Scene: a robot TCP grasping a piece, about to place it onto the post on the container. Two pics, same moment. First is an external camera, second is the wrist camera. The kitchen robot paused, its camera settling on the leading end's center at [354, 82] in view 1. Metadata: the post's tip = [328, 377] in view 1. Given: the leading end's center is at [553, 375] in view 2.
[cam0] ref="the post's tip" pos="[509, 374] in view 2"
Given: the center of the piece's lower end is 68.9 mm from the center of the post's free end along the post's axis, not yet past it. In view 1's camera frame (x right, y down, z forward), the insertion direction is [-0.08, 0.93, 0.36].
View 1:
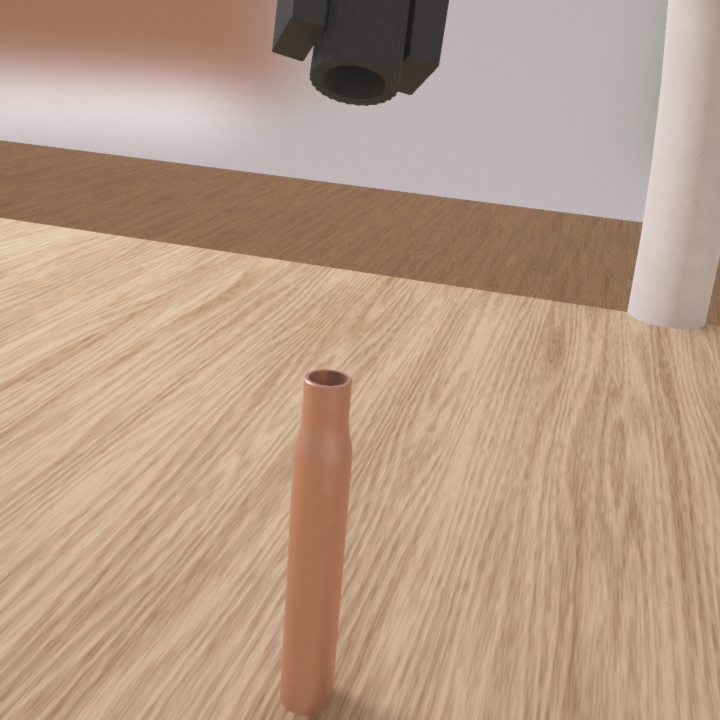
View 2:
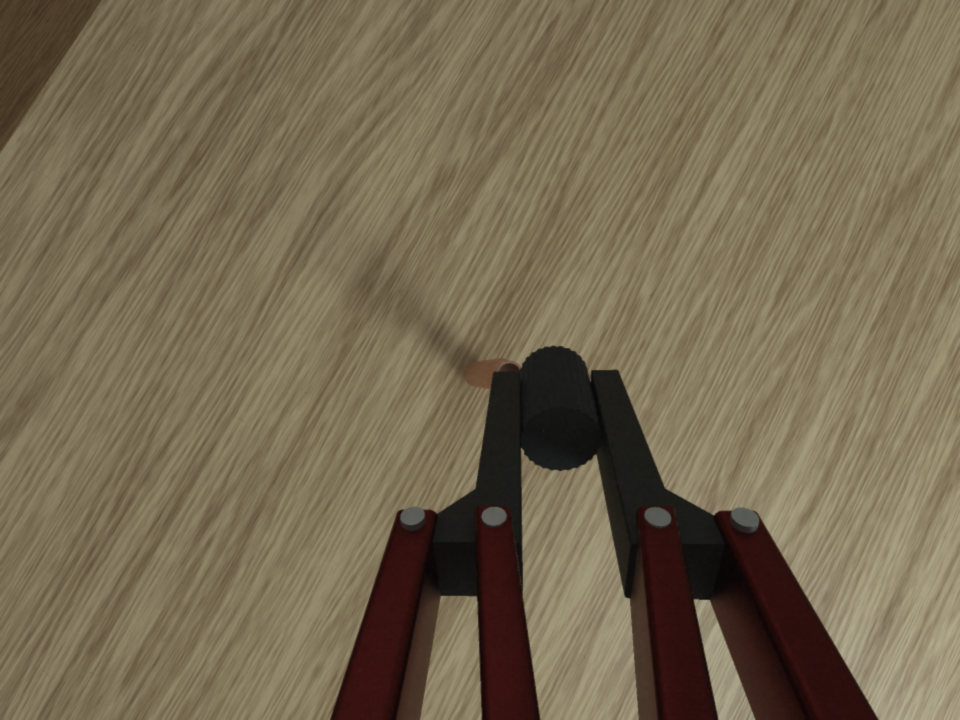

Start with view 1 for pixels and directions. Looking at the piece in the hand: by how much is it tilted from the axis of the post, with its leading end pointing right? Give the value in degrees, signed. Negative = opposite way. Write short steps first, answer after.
Leading end at [354, 82]
10 mm back along its center line: [359, 41]
If it were straight, that would be at [358, 33]
The difference has a component of 2.6 px right
At about 4.67 px/mm, that's 2.6 / 4.67 = 0.6 mm
Its tail end leans asin(0.6 / 10) = 3° that way, so its leading end points left
So: -3
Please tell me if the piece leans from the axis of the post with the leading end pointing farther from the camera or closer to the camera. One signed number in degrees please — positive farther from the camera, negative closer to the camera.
-34
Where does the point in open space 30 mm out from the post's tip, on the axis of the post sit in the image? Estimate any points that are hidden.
[336, 258]
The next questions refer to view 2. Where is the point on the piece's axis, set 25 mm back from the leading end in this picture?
[559, 428]
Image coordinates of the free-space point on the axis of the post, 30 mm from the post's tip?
[526, 375]
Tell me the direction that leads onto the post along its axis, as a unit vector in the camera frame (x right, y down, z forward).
[-0.15, 0.02, 0.99]
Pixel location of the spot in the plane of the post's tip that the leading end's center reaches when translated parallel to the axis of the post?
[506, 374]
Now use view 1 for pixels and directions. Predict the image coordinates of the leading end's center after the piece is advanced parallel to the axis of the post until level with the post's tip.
[333, 377]
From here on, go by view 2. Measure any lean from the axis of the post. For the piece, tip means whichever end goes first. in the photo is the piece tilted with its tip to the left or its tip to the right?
right
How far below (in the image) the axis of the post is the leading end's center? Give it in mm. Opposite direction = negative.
-0.1
